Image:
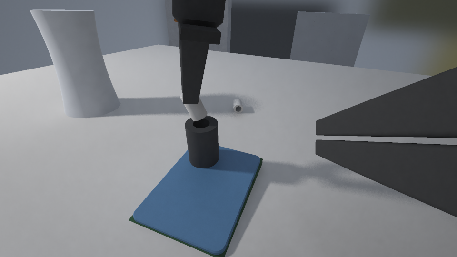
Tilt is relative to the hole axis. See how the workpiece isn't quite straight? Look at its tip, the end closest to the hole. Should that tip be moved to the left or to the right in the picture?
Left
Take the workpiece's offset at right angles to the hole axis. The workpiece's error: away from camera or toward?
Away from the camera.
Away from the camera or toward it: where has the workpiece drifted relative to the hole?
Away from it
